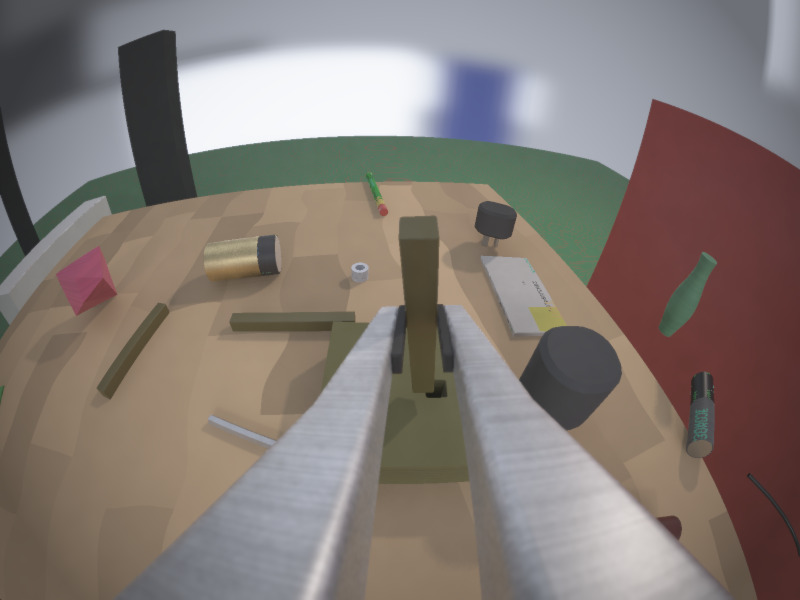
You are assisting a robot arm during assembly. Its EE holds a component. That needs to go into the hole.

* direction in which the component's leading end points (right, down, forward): [0.07, 0.64, 0.76]
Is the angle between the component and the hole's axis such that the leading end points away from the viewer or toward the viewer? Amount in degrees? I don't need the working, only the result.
11 deg away
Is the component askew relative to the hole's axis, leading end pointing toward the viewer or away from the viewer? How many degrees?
11 deg away
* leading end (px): (422, 383)
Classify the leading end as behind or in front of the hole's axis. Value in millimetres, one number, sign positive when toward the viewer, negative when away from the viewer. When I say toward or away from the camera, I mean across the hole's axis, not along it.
4.0
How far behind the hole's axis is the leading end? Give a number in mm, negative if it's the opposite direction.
-4.0
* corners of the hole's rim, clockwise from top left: (424, 379), (445, 379), (447, 397), (426, 397)
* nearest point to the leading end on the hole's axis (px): (438, 379)
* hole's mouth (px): (435, 388)
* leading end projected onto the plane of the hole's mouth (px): (421, 392)
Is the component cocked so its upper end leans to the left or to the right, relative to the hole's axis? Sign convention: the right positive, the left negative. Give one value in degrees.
-5
